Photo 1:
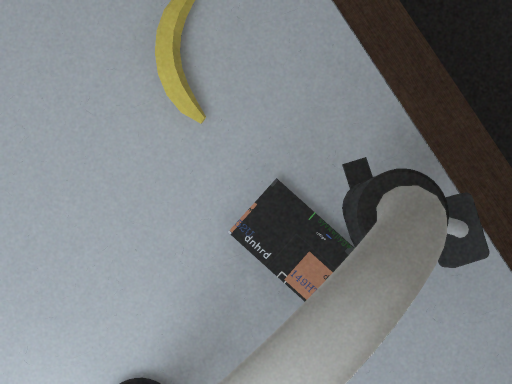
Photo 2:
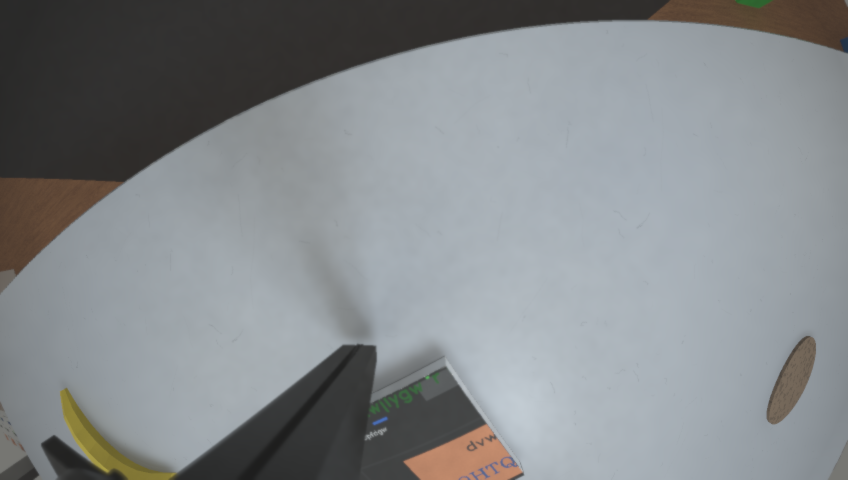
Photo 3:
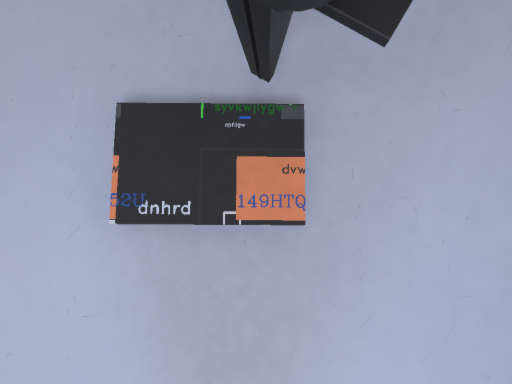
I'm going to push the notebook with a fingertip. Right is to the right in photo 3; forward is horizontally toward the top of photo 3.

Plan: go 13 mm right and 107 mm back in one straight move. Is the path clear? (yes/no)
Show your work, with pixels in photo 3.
Path of the gripper's tip: [262, 75] to [282, 227]
Height above the table: 6 mm to 6 mm
After 16 mm, a finger hits the notebook at [271, 103].
Answer: no
